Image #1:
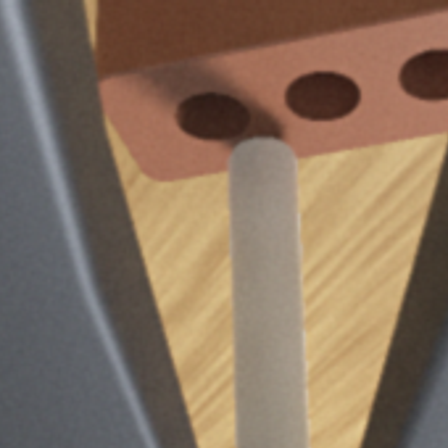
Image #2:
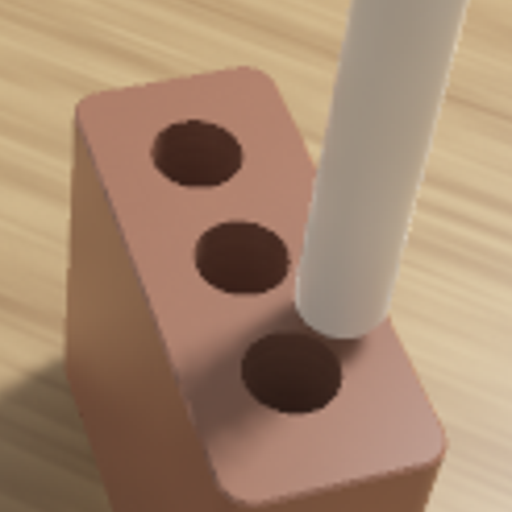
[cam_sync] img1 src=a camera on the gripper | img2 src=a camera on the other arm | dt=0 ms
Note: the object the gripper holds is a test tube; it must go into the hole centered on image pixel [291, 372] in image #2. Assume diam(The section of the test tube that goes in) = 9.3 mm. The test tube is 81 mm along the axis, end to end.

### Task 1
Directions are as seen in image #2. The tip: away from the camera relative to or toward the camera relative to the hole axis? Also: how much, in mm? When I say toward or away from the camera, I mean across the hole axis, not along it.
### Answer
7 mm away
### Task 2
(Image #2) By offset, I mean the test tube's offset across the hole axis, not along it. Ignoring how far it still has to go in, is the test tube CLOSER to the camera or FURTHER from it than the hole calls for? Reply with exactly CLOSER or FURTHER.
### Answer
FURTHER
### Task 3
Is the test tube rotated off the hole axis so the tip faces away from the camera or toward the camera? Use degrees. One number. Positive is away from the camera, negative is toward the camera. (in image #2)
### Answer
-2
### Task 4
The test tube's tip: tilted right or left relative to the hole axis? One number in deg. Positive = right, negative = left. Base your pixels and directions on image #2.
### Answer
0
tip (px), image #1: (262, 157)
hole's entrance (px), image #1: (212, 117)
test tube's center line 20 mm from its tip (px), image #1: (267, 290)
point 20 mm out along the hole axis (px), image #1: (210, 252)
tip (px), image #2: (339, 305)
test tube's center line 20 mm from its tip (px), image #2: (371, 164)
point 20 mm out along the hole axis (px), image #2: (319, 242)
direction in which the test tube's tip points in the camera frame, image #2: [-0.03, 0.65, 0.76]
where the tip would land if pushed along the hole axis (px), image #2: (336, 320)
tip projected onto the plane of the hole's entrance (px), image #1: (262, 141)
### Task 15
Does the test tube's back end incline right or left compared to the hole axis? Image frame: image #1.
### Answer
right
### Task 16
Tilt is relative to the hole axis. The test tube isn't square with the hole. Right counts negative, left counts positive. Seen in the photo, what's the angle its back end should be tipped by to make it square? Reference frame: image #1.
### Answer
2°
